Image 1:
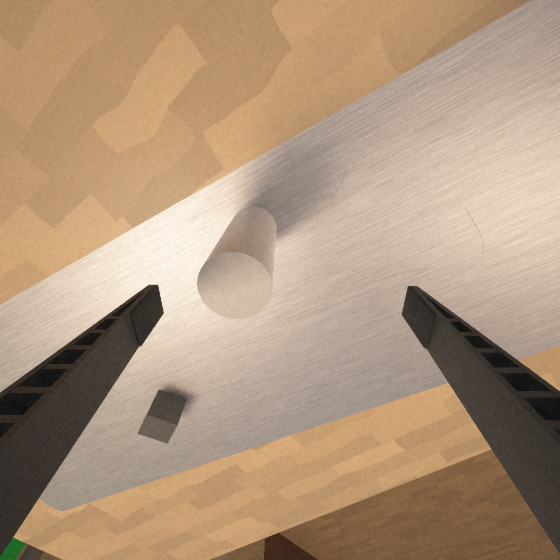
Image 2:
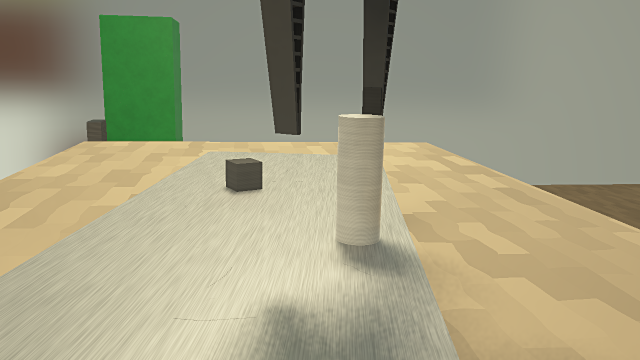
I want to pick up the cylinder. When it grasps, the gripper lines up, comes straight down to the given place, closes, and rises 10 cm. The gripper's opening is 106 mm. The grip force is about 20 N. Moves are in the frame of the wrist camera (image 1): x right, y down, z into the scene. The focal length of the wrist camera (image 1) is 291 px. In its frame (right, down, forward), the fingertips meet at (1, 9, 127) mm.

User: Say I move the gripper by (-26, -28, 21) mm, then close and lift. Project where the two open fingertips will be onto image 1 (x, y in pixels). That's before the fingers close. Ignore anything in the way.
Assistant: (127, 241) and (335, 242)

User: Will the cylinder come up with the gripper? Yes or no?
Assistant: Yes

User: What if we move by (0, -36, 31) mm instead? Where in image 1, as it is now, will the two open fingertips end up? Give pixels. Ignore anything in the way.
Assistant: (184, 228) and (379, 229)

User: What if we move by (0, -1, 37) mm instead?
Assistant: (188, 293) and (376, 294)

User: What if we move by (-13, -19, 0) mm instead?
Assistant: (132, 256) and (374, 257)

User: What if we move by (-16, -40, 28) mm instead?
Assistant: (153, 221) and (352, 222)

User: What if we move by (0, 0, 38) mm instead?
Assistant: (188, 294) and (375, 295)

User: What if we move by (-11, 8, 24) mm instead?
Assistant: (159, 312) and (363, 313)

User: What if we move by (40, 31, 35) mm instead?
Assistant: (259, 350) and (450, 351)
